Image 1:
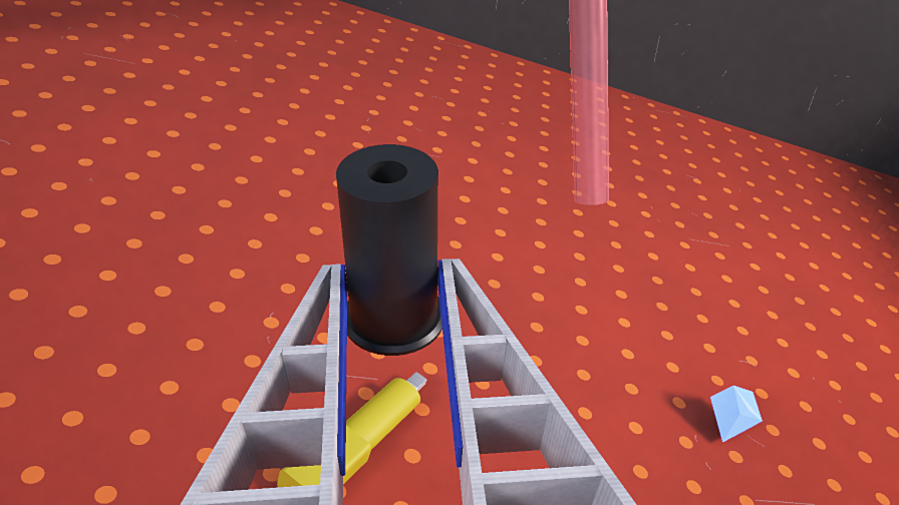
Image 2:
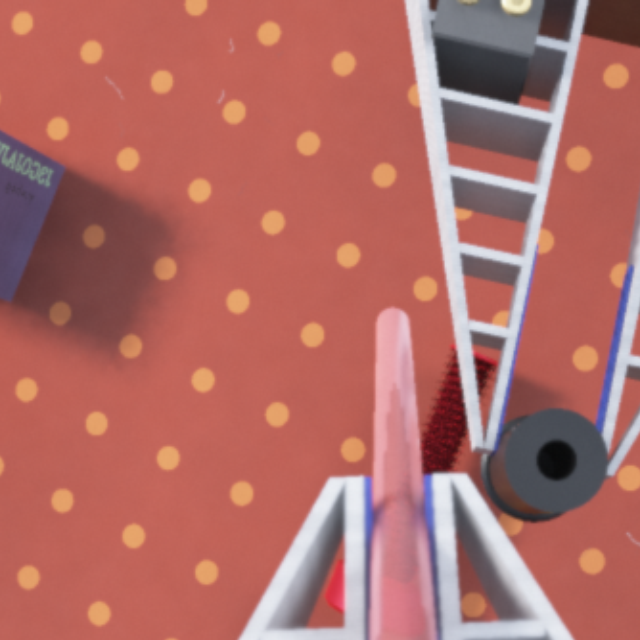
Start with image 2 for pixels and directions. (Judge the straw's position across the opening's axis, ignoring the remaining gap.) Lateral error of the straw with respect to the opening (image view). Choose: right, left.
Left

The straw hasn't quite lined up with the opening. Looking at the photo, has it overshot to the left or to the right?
It has overshot to the left.

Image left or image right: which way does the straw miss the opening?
Image left

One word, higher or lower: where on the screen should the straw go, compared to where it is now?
lower

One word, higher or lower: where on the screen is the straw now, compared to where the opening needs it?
higher

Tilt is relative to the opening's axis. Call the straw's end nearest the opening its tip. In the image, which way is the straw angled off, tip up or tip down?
Tip up

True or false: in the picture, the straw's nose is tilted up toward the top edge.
True
